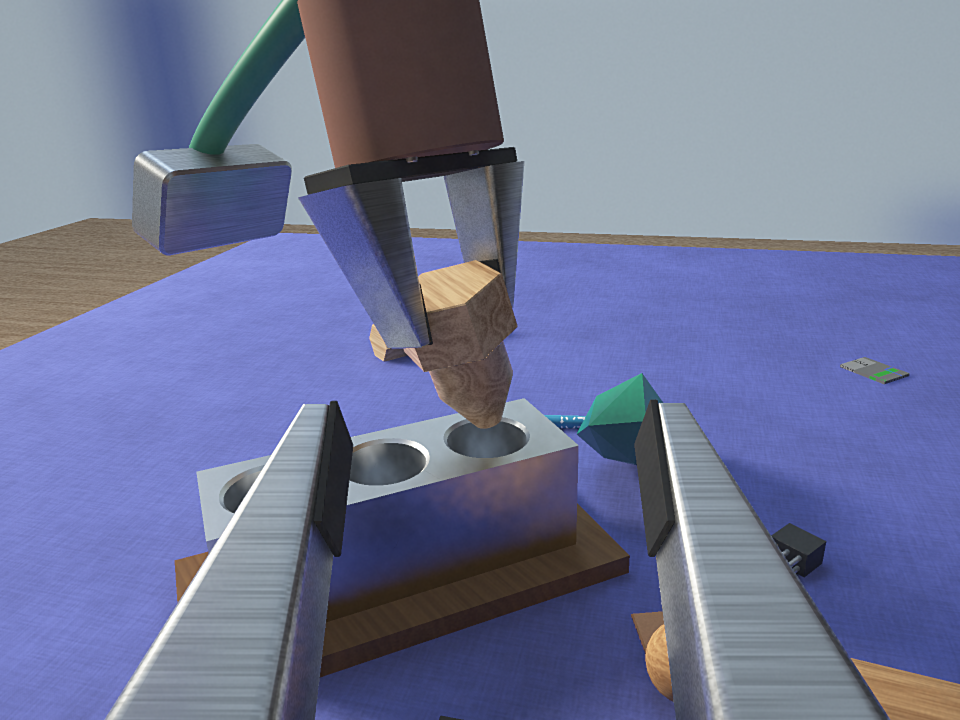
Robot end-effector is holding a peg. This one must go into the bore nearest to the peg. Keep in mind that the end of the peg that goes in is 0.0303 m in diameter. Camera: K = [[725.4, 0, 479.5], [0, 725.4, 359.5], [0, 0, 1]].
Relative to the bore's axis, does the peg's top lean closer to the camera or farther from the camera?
Closer
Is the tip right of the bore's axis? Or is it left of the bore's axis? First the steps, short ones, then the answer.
Tip at [488, 420], bore at [486, 435]
Gap along the axis ≈ 7.5 mm
Pushed straight in, it lands at [489, 436]
Its miss has a component of 2.4 px right
Scale that way ≈ 2.49 px/mm
Offset = 2.4 / 2.49 = 1.0 mm
=> Right
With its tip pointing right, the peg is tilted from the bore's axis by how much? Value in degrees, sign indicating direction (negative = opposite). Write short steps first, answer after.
Tip at [488, 420]
50 mm back along its center line: [449, 310]
If it were straight, that would be at [485, 300]
The difference has a component of 35.2 px left
At about 2.72 px/mm, that's 35.2 / 2.72 = 12.9 mm
Its top leans asin(12.9 / 50) = 15° that way, so its tip points right
=> 15
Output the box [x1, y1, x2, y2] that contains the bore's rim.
[446, 417, 526, 456]
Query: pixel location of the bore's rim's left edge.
[446, 437]
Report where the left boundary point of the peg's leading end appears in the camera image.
[475, 423]
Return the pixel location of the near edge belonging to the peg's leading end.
[489, 427]
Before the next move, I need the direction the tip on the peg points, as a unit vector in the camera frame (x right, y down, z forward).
[0.29, 0.84, 0.46]
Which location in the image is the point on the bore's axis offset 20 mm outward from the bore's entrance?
[485, 390]
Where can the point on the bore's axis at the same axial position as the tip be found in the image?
[486, 419]
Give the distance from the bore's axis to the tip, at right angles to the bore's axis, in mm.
1.2 mm
